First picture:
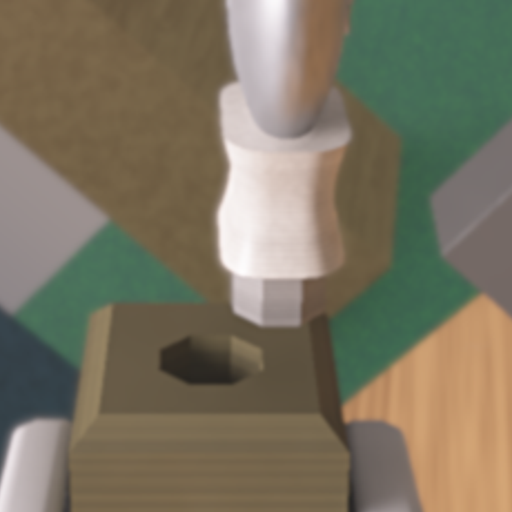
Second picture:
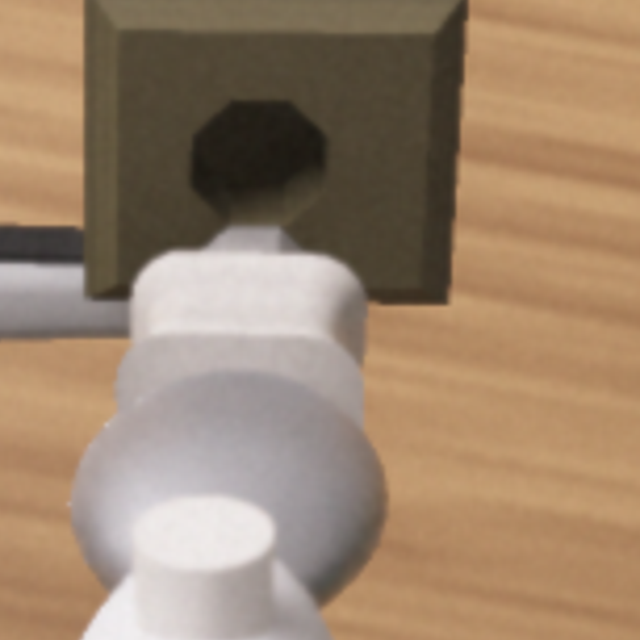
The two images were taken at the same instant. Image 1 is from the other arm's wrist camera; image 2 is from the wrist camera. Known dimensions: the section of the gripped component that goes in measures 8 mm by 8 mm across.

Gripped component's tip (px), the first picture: [278, 303]
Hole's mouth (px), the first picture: [210, 359]
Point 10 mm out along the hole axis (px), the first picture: [210, 258]
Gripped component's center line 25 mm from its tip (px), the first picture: [286, 36]
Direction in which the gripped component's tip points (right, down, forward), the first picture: [0.00, 0.88, 0.47]
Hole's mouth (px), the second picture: [259, 163]
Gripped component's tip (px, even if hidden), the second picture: [254, 280]
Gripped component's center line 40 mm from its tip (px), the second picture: [217, 597]
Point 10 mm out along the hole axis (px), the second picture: [262, 224]
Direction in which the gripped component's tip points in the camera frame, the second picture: [0.07, -0.46, 0.89]
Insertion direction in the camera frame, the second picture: [0.01, -0.46, 0.89]
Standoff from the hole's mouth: 6 mm
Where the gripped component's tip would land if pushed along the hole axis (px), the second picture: [253, 243]
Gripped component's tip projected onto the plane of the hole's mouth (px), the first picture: [277, 361]
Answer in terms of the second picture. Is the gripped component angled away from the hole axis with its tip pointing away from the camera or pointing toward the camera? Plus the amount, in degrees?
0 degrees
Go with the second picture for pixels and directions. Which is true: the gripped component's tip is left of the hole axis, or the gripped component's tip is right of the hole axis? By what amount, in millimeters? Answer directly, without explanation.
Left, 1 mm
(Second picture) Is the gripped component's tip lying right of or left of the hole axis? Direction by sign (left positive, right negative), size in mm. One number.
1
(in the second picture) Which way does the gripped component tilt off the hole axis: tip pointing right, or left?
Right
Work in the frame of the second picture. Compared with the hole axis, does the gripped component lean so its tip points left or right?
Right
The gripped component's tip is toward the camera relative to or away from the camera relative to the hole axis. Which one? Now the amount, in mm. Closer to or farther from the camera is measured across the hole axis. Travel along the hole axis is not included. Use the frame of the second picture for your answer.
Away, 6 mm
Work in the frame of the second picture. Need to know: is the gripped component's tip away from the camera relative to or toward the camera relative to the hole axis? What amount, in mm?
Away, 6 mm
